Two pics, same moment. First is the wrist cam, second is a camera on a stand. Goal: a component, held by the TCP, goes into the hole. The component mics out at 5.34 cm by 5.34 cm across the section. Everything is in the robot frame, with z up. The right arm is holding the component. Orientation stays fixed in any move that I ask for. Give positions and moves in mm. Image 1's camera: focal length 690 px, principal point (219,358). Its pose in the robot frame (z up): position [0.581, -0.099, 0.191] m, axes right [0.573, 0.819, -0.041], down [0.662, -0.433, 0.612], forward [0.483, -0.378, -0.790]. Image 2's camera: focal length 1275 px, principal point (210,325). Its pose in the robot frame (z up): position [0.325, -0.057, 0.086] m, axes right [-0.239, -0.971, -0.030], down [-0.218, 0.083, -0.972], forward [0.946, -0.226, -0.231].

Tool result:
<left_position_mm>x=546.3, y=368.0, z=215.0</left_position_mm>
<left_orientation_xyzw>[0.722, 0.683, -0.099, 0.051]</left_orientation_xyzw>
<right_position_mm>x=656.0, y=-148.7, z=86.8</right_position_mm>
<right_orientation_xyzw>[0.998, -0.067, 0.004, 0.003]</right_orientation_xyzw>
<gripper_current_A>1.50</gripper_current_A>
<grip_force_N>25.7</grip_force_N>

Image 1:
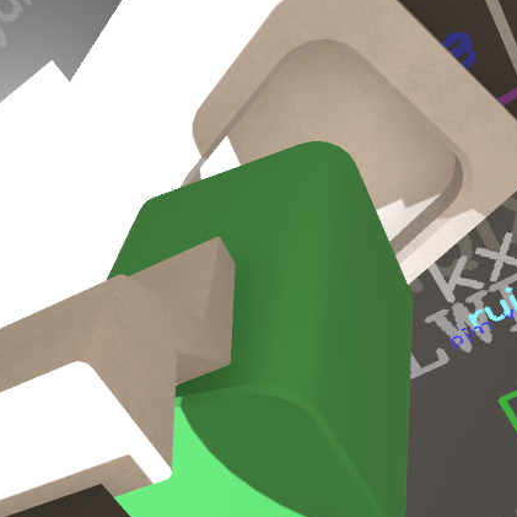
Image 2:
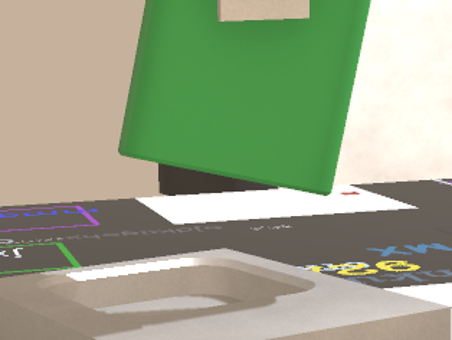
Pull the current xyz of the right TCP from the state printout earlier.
x=656.0, y=-148.7, z=86.8
